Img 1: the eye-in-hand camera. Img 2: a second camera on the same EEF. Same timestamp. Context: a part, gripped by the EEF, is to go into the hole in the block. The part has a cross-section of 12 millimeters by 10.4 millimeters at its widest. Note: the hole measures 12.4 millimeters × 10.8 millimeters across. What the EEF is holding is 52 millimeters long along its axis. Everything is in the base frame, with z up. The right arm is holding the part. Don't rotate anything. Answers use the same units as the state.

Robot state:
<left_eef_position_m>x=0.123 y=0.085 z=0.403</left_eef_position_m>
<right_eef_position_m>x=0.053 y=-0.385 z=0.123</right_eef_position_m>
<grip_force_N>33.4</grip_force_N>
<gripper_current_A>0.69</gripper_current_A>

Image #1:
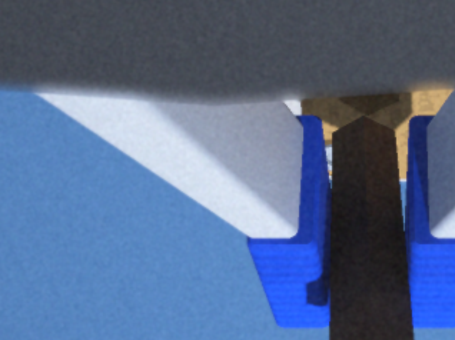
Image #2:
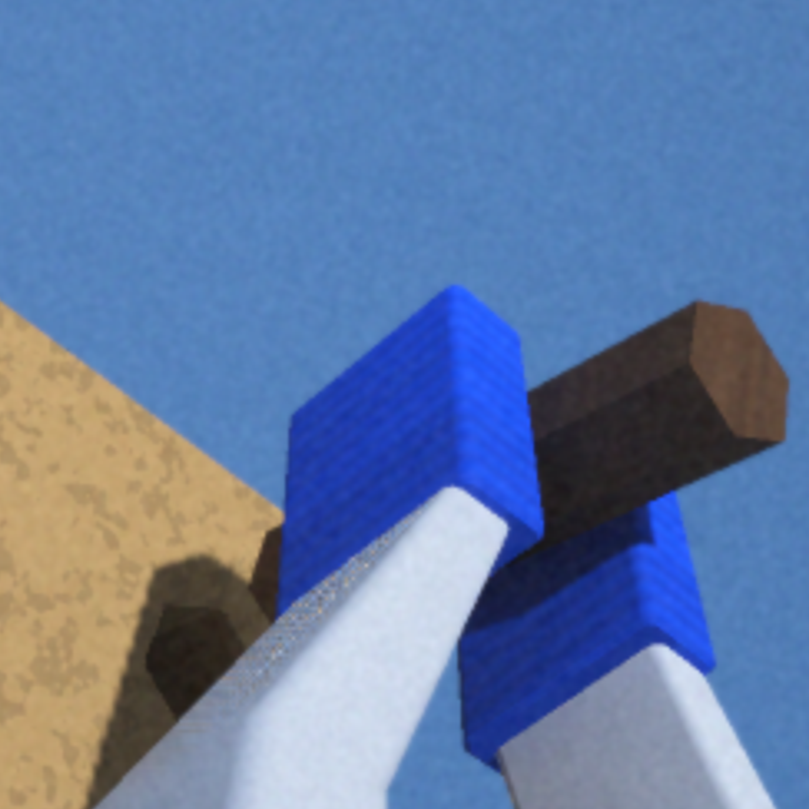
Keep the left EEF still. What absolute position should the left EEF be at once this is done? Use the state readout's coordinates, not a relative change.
x=0.123 y=0.085 z=0.403

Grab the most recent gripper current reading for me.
0.69 A
